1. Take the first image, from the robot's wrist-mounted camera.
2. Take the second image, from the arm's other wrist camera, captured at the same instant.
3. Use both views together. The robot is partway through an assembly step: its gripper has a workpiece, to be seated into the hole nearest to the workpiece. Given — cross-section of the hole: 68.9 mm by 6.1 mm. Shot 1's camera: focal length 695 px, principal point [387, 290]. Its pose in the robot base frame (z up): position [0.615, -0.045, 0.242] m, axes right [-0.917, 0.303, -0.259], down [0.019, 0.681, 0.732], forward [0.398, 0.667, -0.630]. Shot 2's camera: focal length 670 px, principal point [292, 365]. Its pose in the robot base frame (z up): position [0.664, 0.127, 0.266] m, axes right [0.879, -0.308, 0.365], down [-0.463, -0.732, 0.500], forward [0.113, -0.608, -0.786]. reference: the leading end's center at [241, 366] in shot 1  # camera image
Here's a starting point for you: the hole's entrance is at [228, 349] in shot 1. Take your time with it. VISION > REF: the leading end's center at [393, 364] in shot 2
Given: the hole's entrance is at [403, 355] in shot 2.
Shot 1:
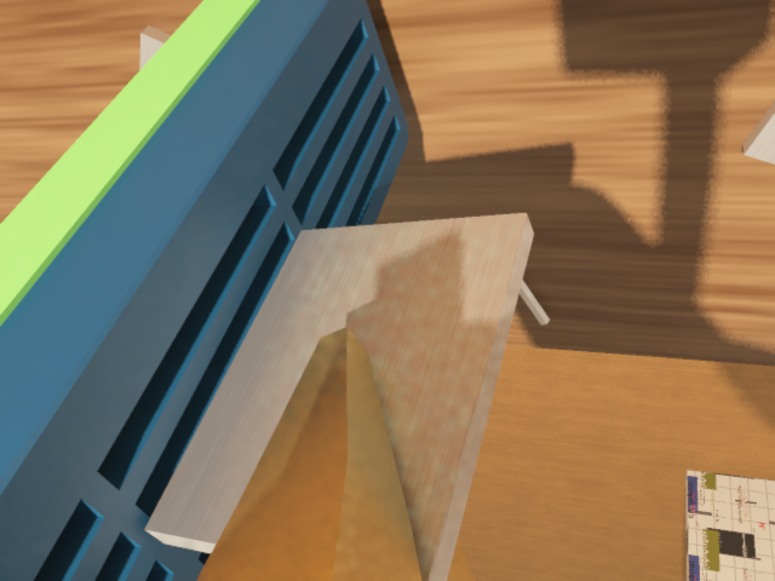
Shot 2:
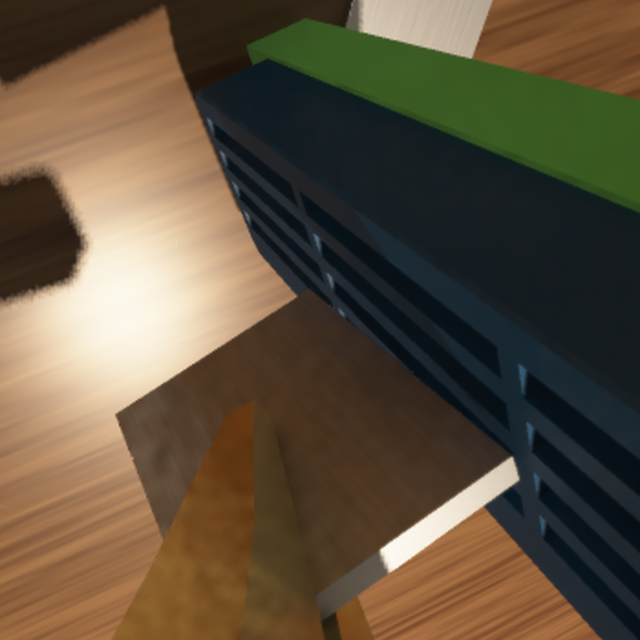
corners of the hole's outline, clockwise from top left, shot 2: [326, 271], [514, 452], [518, 478], [333, 293]

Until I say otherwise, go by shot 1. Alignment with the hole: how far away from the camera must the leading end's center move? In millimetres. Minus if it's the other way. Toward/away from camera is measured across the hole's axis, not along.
+0.4
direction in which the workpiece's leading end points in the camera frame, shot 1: [-0.87, 0.02, 0.48]
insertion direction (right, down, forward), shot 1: [-0.92, 0.02, 0.40]
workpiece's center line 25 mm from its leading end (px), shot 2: [281, 439]
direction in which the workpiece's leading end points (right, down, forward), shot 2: [0.83, -0.55, 0.12]
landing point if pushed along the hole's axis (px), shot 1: [226, 365]
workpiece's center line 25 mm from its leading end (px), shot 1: [351, 370]

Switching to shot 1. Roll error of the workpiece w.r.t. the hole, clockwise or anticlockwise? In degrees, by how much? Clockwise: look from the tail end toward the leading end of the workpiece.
2 deg anticlockwise

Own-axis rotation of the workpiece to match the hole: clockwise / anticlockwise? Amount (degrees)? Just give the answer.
2 deg clockwise
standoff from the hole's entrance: 3.3 mm
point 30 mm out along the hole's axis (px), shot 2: [264, 429]

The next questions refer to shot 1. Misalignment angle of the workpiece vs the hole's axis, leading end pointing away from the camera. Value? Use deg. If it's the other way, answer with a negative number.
+5
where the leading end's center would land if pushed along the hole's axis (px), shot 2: [409, 355]
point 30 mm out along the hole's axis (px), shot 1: [367, 351]

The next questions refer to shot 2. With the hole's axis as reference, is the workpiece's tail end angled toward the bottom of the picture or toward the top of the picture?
down
